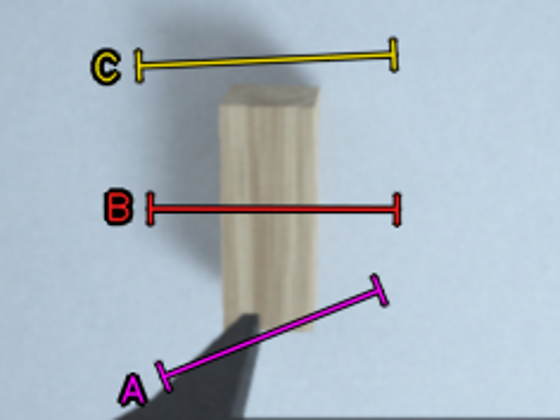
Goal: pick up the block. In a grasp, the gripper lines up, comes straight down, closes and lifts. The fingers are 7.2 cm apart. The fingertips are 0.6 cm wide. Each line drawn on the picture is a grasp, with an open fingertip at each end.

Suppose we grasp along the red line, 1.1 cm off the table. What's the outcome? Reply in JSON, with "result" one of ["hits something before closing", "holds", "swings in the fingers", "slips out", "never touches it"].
{"result": "holds"}
